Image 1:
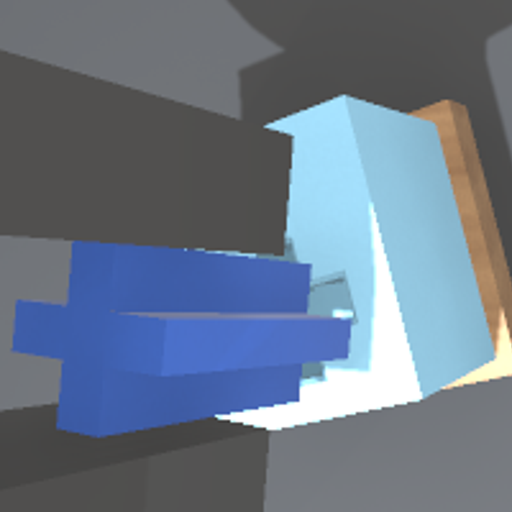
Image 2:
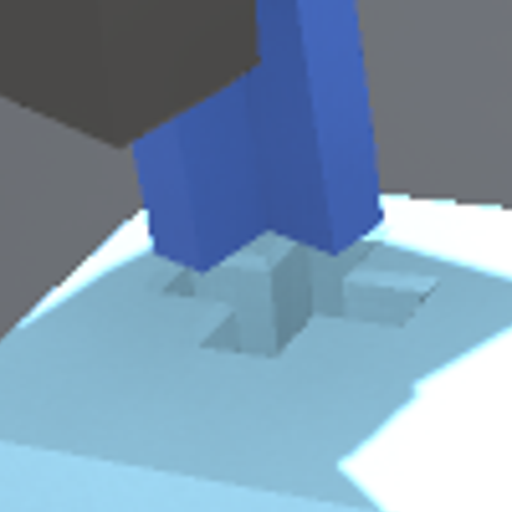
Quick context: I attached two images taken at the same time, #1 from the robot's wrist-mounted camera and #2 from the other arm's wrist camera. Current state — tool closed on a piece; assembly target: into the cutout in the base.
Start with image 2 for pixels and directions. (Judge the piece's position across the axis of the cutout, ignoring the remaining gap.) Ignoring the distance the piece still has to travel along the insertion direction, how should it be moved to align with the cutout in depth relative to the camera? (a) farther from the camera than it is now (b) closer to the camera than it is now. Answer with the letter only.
b

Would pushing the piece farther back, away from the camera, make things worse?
Yes

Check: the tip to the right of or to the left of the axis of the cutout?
left

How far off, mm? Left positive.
1.1 mm

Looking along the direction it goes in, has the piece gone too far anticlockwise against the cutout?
No

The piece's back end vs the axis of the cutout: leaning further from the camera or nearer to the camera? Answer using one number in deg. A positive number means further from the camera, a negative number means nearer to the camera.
-5

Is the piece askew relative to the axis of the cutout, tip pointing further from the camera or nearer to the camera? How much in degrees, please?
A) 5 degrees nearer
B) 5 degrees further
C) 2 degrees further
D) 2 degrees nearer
B
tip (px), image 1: [288, 331]
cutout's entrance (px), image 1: [287, 314]
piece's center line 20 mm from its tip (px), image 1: [201, 333]
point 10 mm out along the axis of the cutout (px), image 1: [250, 321]
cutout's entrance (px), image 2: [288, 284]
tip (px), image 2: [266, 205]
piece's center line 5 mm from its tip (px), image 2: [256, 146]
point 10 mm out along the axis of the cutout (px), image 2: [276, 161]
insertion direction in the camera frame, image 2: [0.17, 0.87, 0.46]
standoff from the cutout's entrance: 5.0 mm
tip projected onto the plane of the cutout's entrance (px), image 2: [272, 265]
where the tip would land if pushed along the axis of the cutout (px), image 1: [305, 327]
